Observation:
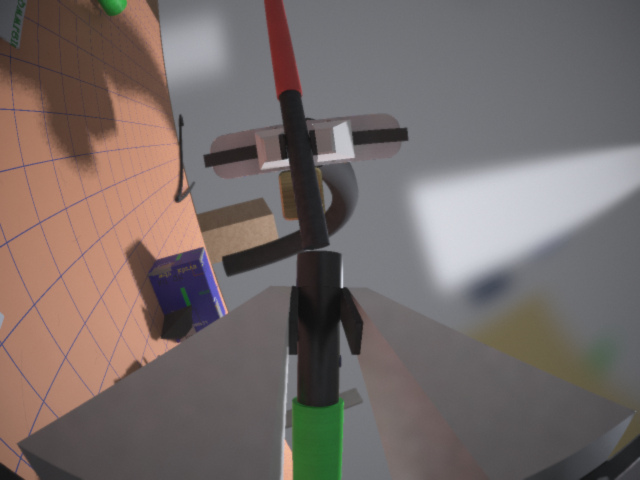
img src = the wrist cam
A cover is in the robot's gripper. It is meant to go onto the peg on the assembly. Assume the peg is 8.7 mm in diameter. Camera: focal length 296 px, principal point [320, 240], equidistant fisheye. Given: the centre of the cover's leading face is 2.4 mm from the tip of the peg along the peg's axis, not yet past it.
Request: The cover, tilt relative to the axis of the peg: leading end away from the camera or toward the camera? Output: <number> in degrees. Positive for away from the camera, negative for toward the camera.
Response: 1
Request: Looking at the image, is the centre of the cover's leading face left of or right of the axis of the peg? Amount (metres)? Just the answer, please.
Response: Right, 0.001 m
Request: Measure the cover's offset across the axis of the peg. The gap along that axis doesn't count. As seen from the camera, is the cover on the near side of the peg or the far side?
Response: far
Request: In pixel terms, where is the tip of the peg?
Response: [316, 246]
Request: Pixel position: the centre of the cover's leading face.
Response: [320, 254]
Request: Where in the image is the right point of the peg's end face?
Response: [330, 244]
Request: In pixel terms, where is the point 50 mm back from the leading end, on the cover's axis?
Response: [317, 407]
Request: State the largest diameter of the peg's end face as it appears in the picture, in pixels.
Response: 27 px
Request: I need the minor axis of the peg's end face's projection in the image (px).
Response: 6 px
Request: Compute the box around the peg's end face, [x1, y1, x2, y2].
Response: [303, 242, 330, 250]
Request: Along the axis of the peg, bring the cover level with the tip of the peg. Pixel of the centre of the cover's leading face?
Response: [318, 247]
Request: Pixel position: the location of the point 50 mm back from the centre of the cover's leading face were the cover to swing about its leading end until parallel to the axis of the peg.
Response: [347, 404]
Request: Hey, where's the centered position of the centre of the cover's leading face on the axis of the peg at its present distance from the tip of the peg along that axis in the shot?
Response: [317, 253]
